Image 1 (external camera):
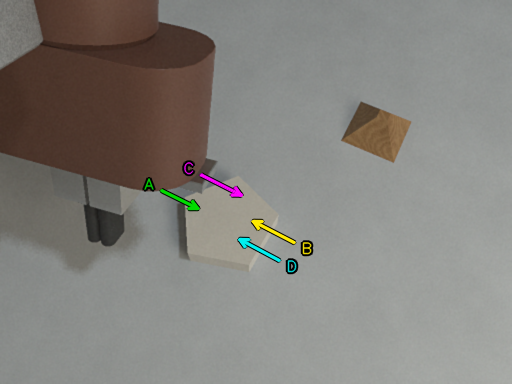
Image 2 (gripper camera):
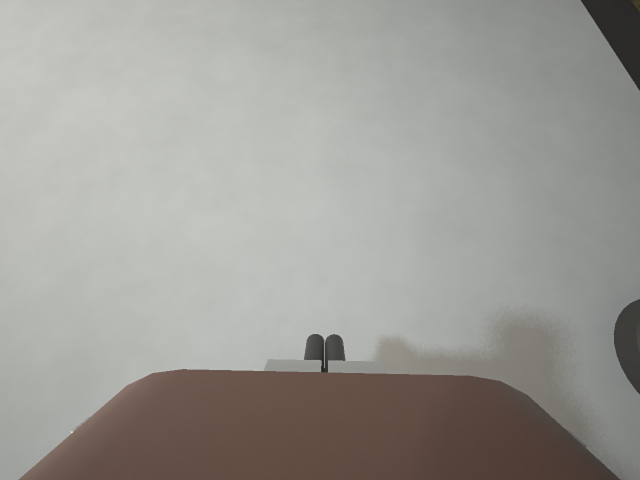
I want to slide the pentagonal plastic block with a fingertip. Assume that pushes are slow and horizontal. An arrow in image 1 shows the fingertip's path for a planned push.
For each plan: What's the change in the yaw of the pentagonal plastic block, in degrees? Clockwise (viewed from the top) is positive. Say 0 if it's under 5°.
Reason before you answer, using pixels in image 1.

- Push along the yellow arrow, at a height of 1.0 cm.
Center of mass: [228, 224]
Path: [294, 242] to [253, 221]
Looking along the push, its line passes 1.2 cm right of the center of mass.
Pushing on the right turns it counterclockwise.
Answer: -18
